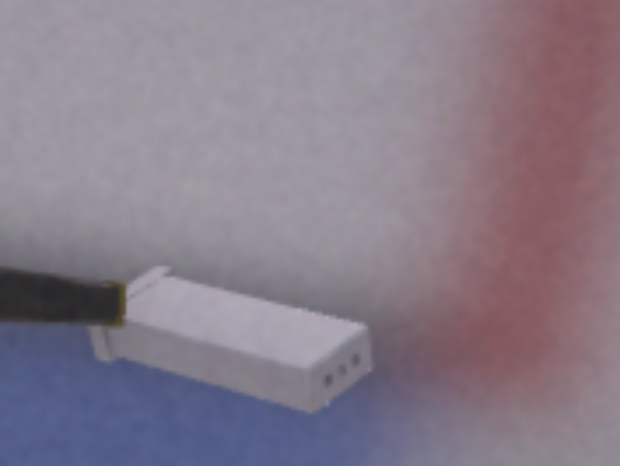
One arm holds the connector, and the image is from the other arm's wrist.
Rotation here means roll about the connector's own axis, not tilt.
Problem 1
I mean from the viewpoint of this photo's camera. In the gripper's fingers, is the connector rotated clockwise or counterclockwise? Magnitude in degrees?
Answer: counterclockwise, 29°

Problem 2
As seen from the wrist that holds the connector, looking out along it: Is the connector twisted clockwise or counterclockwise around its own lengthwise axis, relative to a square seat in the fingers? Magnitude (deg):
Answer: clockwise, 29°

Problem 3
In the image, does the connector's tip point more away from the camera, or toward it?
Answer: toward
